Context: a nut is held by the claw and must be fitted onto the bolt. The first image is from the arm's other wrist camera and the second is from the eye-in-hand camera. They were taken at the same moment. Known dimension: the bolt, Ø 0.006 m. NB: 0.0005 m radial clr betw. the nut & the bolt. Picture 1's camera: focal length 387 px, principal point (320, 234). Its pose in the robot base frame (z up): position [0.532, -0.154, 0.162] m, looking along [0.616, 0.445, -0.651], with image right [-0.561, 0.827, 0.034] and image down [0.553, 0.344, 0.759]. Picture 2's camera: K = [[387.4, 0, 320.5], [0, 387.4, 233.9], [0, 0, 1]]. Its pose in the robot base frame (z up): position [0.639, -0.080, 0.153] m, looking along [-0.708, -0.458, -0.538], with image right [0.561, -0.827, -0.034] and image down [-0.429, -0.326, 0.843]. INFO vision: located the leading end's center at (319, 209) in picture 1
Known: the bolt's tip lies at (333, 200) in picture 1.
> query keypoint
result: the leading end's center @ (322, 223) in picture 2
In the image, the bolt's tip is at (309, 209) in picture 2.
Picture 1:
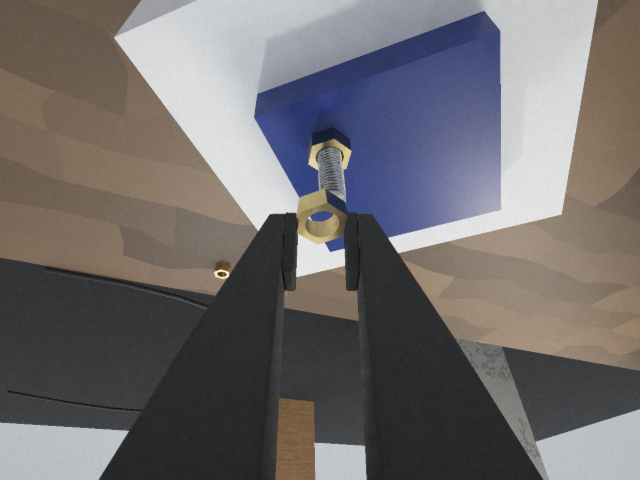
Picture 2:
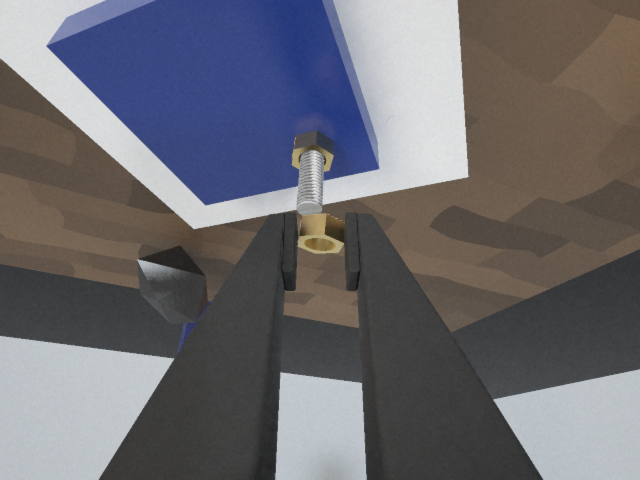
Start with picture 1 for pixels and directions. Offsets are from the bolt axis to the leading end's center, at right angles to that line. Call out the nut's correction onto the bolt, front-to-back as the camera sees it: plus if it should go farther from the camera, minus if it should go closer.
+0.9 mm
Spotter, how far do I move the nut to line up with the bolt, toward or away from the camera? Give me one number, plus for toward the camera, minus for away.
-0.9 mm
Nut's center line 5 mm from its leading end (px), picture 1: (322, 224)
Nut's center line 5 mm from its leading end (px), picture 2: (319, 244)
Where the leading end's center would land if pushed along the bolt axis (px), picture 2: (322, 212)
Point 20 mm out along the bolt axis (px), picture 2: (304, 291)
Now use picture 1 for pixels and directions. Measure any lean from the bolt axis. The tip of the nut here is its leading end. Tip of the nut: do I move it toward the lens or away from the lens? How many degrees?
Toward the lens, 7°
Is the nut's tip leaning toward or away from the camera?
It's leaning away from the camera.
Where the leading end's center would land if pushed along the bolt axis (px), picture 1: (319, 198)
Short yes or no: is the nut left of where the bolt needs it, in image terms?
Yes
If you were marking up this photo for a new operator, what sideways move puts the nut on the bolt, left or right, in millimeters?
Right, 2.9 mm
